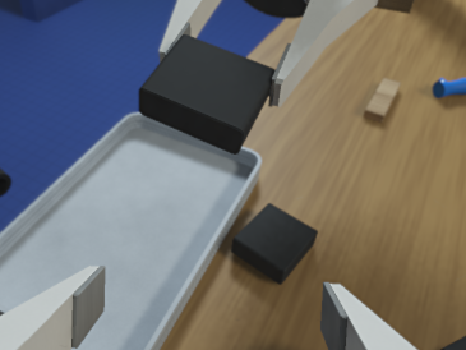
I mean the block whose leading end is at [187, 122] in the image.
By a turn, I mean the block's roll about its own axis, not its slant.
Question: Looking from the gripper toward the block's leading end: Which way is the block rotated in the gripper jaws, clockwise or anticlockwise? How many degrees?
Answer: anticlockwise, 8°
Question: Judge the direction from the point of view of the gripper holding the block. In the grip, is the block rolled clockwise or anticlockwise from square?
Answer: anticlockwise
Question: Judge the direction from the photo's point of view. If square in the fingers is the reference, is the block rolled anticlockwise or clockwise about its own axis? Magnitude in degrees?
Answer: clockwise, 8°
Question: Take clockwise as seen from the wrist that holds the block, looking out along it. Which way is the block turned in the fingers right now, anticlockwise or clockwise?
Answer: anticlockwise
